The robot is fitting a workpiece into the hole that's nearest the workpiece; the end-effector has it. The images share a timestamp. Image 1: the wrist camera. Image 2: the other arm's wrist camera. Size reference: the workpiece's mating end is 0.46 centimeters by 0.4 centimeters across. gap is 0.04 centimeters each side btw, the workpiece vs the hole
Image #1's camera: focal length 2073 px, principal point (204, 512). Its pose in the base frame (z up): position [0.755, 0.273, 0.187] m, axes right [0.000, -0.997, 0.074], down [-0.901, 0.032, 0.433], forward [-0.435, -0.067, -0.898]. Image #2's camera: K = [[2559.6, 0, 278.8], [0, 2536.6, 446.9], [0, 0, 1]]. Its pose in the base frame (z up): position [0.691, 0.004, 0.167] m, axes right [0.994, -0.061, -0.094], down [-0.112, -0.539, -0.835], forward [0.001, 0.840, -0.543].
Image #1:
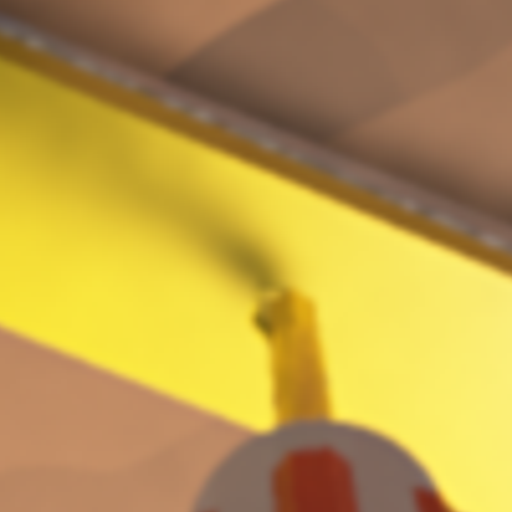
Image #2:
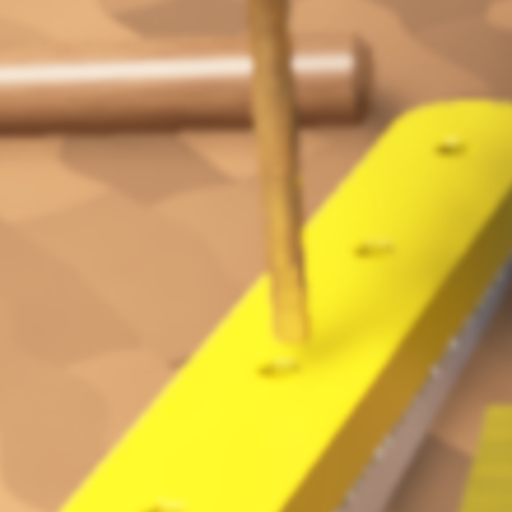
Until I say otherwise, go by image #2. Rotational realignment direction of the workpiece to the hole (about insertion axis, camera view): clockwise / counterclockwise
clockwise
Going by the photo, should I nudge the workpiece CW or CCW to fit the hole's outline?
Nudge it 23° CW.
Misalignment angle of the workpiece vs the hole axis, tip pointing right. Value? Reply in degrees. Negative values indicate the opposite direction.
0
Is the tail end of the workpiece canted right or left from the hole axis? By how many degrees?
0 deg
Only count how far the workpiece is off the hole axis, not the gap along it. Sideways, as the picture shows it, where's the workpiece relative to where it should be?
Too far right
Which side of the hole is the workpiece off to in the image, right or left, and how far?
Right, 1.9 mm
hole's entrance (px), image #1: (280, 317)
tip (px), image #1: (291, 311)
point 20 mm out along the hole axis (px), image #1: (289, 398)
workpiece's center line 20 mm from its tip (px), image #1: (301, 394)
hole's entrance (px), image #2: (277, 369)
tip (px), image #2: (291, 338)
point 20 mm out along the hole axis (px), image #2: (265, 209)
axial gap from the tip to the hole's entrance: 4.1 mm
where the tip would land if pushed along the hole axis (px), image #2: (294, 371)
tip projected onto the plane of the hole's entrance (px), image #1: (289, 296)
